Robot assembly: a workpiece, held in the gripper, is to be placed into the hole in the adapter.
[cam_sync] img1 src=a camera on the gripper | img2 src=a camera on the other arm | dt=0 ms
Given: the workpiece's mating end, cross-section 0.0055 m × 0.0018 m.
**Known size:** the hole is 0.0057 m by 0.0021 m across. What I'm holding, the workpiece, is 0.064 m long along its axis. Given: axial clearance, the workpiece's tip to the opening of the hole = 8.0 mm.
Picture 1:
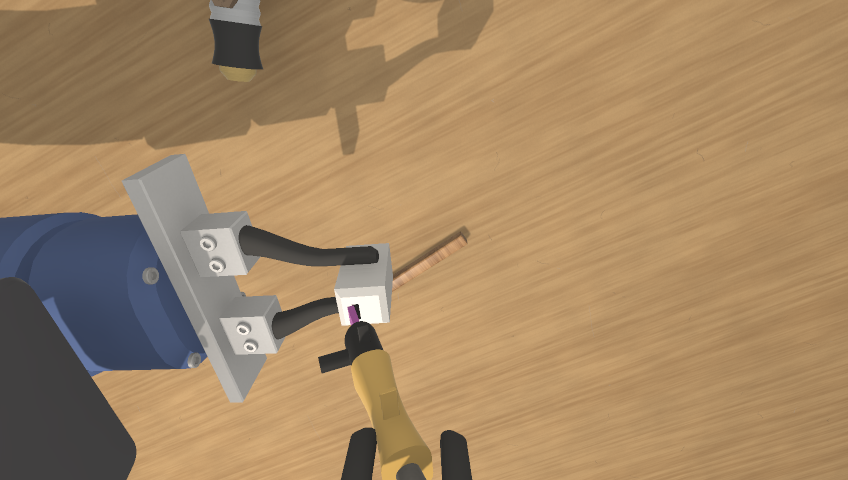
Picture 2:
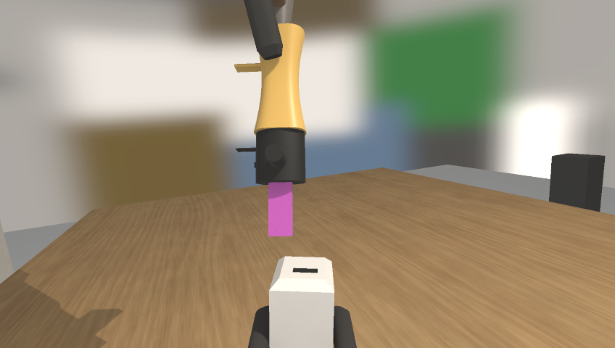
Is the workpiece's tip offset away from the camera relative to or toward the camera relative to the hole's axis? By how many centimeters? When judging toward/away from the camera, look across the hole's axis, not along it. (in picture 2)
away, 0.09 cm

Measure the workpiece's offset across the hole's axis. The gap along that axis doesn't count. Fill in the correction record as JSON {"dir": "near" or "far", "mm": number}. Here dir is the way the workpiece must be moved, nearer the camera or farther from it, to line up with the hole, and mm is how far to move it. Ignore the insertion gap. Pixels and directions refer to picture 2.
{"dir": "near", "mm": 0.9}

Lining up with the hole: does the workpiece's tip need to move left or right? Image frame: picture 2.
right

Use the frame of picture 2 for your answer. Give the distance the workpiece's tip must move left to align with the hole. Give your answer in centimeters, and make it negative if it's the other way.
-0.57

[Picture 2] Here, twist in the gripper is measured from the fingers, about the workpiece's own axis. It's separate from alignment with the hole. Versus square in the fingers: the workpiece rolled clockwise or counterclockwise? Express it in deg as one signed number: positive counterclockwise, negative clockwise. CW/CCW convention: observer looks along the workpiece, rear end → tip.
7.0

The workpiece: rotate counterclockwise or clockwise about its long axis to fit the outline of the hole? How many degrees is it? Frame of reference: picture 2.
counterclockwise, 0.2°

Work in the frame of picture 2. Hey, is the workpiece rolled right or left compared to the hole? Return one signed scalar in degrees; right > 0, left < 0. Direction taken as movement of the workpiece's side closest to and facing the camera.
-0.2

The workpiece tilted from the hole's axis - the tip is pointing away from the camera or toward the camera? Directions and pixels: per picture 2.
toward

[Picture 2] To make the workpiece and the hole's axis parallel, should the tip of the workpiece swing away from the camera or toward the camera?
away

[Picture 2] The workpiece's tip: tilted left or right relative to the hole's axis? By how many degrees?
right, 1.0°
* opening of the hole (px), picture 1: (356, 311)
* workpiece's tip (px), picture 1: (351, 313)
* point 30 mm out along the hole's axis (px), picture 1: (341, 392)
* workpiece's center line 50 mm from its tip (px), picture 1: (406, 469)
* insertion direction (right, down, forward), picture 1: [-0.02, -0.48, 0.87]
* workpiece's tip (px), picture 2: (280, 236)
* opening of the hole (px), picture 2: (305, 270)
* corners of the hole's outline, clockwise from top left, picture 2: (293, 267), (317, 268), (317, 272), (292, 272)
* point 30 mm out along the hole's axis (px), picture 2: (307, 140)
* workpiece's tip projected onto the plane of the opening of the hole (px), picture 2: (280, 268)
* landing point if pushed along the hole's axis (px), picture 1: (355, 296)

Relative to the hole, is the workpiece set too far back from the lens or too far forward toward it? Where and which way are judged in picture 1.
Too far forward toward the lens, 5.6 mm.

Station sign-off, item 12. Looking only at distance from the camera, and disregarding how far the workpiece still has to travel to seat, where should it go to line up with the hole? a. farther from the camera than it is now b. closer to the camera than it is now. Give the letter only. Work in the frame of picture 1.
a
